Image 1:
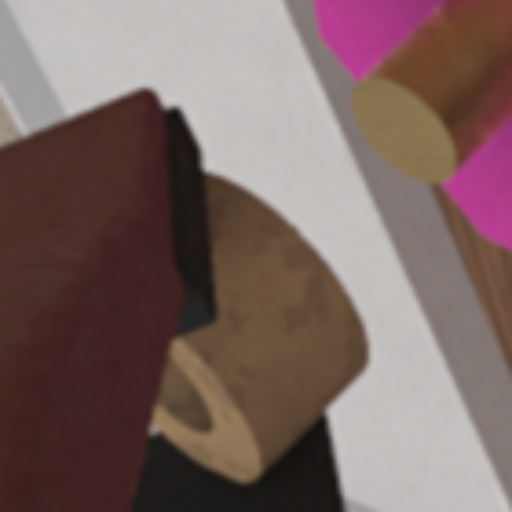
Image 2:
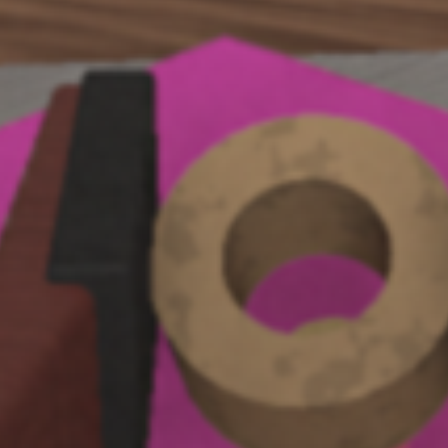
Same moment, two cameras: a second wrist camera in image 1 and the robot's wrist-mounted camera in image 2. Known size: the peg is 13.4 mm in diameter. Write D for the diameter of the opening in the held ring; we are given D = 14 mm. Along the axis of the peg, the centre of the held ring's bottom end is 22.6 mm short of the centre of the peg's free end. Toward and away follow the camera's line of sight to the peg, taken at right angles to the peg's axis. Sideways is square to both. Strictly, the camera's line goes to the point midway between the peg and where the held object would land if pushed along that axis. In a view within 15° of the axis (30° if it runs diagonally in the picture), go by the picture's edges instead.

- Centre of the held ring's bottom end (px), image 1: (269, 273)
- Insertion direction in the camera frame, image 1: [0.68, -0.60, 0.42]
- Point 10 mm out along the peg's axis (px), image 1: (340, 191)
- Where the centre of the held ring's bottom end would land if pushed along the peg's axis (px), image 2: (333, 403)
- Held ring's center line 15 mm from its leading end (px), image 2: (306, 255)
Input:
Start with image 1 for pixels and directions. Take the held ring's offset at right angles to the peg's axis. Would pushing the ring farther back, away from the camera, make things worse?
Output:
No
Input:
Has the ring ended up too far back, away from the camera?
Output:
No
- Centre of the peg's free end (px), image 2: (333, 385)
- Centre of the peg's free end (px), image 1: (402, 131)
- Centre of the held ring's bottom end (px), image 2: (321, 327)
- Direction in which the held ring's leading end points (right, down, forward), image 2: [0.09, 0.52, 0.85]
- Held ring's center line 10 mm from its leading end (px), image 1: (196, 341)
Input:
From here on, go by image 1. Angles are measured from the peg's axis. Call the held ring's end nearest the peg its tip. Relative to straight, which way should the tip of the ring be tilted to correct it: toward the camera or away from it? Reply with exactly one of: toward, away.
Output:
away
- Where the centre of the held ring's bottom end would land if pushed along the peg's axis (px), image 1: (414, 132)
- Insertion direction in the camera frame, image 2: [0.06, 0.46, 0.89]
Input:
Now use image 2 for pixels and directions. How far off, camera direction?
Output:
2 mm too close to the camera.
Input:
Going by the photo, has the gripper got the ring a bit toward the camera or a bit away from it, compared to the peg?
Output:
A bit toward the camera, 2 mm.
